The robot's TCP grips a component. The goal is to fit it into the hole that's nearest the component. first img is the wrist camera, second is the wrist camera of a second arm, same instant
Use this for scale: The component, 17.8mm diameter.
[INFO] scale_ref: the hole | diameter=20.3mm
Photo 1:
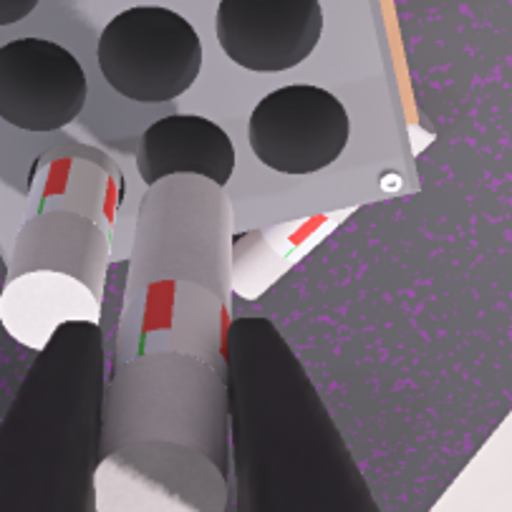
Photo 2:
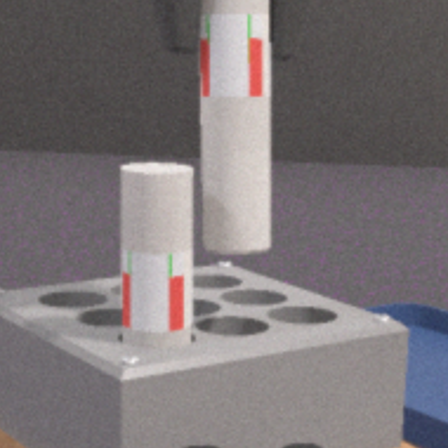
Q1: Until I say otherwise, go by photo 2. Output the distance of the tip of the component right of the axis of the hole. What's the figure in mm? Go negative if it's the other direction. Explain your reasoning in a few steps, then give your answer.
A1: Leading end at (237, 250), hole at (232, 325)
Gap along the axis ≈ 20.7 mm
Pushed straight in, it lands at (235, 325)
Its miss has a component of 3.0 px right
Scale that way ≈ 3.69 px/mm
Offset = 3.0 / 3.69 = 0.8 mm
Answer: +0.8
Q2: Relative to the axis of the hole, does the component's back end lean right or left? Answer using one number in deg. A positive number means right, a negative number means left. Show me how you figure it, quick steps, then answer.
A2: Leading end at (237, 250)
50 mm back along its center line: (234, 54)
If it were straight, that would be at (241, 55)
The difference has a component of 6.7 px left
At about 3.94 px/mm, that's 6.7 / 3.94 = 1.7 mm
Its back end leans asin(1.7 / 50) = 2° that way, so its leading end points right
Answer: -2
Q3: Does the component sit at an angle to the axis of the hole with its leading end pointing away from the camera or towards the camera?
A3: Towards
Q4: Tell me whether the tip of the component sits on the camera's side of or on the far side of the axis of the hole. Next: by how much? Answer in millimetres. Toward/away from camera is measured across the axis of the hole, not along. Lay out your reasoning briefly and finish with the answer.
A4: Photo 2: leading end at (237, 250), hole at (232, 325)
Photo 1: leading end at (186, 212), hole at (185, 158)
Let g be the gap along the axis, d the offset away from photo 2's camera, and s the offset to the right in photo 2
s ≈ 0.8 mm
In photo 2 it looks 20.0 mm out along the axis: 0.97 g + 0.26 d = 20.0
In photo 1 it looks 10.1 mm out along the axis: 0.49 g - 0.84 d + 0.21 s = 10.1
Solving: g = 20.6 mm, d = 0.2 mm
Answer: 0.2 mm to the far side
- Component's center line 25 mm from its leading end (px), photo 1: (179, 280)
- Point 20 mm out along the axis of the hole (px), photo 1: (181, 210)
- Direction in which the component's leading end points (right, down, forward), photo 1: [0.05, -0.51, 0.86]
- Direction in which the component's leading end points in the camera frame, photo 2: [0.01, 0.97, 0.25]
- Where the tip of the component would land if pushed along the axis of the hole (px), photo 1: (189, 158)
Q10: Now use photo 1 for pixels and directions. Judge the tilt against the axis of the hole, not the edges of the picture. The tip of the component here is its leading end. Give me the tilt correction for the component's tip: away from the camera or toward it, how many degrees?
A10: Toward the camera, 4°
